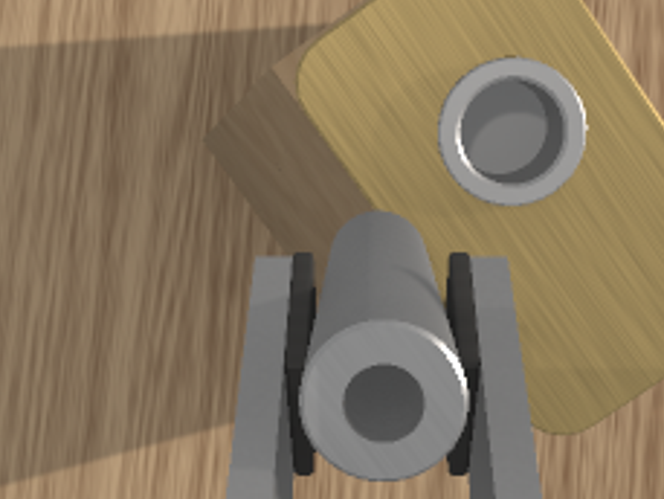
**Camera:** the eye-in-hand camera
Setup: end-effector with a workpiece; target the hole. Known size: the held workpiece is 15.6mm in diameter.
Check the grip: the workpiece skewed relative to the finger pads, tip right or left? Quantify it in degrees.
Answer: 0°
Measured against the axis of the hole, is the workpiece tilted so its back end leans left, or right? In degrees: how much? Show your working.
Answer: Tip at (378, 258)
50 mm back along its center line: (381, 342)
If it were straight, that would be at (381, 342)
The difference has a component of 0.0 px left
At about 8.9 px/mm, that's 0.0 / 8.9 = 0.0 mm
Its back end leans asin(0.0 / 50) = 0° that way
Answer: 0°
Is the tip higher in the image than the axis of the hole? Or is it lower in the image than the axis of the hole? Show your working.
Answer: Tip at (378, 258), hole at (512, 132)
Gap along the axis ≈ 3.4 mm
Pushed straight in, it lands at (378, 254)
Its miss has a component of 121.8 px toward the bottom of the picture
Scale that way ≈ 6.08 px/mm
Offset = 121.8 / 6.08 = 20.0 mm
Answer: Lower
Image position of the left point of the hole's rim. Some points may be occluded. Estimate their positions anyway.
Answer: (460, 132)
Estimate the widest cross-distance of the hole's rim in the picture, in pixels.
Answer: 106 px
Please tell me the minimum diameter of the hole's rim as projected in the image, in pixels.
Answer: 103 px
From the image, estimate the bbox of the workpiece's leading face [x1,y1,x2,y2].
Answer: [330, 210, 426, 305]
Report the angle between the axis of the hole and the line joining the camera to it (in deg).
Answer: 9°
